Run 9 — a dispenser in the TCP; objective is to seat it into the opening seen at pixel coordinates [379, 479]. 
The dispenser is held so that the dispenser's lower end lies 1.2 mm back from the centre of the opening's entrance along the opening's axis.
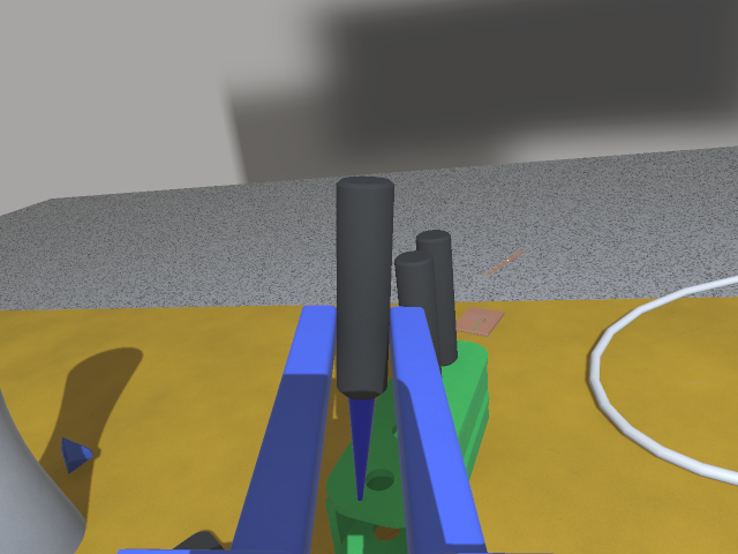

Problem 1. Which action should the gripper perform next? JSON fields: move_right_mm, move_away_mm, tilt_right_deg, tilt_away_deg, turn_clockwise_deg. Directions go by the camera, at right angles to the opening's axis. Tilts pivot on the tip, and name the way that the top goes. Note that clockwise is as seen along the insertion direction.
{"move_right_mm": 7.0, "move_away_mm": 7.8, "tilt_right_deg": -8, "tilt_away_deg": -2, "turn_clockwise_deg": 0}

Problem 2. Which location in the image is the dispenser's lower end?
[360, 498]

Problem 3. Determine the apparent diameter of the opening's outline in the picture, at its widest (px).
30

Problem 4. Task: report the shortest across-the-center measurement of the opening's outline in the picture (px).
22

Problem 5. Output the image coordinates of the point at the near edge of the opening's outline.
[381, 490]

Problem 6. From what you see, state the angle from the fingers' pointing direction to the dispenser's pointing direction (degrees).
90

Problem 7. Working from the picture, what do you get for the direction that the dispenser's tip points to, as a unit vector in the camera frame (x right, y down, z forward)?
[-0.02, 0.94, 0.34]

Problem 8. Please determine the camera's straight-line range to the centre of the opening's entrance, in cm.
17.7 cm

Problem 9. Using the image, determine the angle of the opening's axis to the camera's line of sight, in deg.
46

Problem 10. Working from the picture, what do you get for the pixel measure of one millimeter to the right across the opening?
3.1

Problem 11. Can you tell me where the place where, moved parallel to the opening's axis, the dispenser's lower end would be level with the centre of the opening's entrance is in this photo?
[360, 501]

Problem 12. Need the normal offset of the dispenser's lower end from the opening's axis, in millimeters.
10.4
